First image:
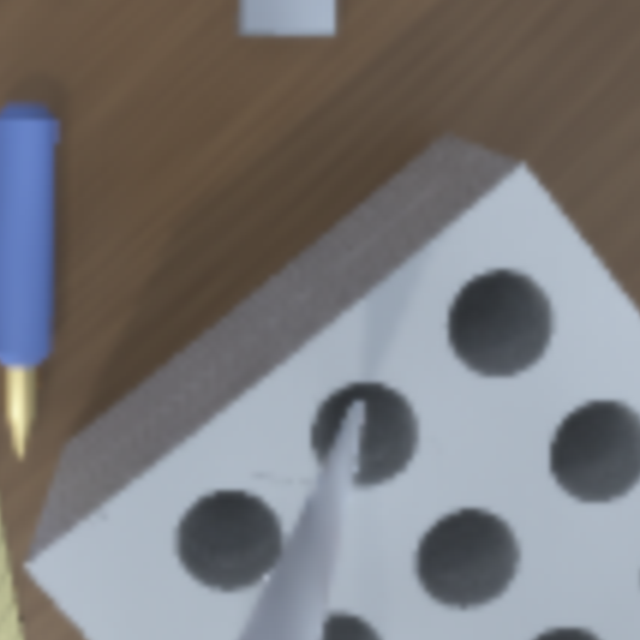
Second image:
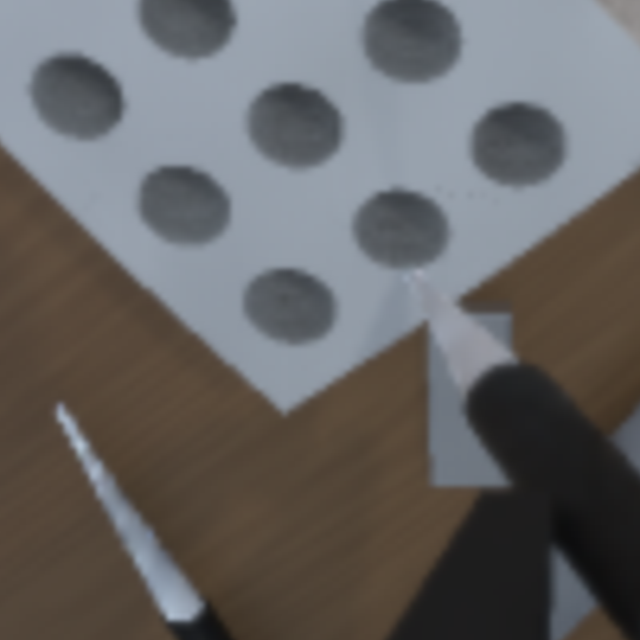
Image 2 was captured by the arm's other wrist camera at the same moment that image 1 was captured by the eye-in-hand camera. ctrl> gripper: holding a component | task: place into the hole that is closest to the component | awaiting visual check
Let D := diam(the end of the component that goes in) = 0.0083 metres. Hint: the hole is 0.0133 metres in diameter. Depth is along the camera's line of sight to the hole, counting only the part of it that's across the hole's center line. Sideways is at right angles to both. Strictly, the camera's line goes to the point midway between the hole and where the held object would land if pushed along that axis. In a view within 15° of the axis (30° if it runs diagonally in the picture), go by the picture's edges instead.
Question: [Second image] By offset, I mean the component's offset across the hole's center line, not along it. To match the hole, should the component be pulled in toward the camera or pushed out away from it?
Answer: Pulled in
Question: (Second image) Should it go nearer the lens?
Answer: Yes
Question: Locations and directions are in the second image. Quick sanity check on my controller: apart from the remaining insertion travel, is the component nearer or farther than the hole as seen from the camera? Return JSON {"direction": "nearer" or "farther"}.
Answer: {"direction": "farther"}
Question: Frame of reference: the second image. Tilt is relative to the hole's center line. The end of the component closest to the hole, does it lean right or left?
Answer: It leans left.
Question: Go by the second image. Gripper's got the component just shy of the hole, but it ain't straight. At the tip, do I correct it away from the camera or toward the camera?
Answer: Toward
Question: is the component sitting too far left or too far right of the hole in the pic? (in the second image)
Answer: too far right
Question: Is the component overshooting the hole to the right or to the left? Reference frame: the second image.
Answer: right
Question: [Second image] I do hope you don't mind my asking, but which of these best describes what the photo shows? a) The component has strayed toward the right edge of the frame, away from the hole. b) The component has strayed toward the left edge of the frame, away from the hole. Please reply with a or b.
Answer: a
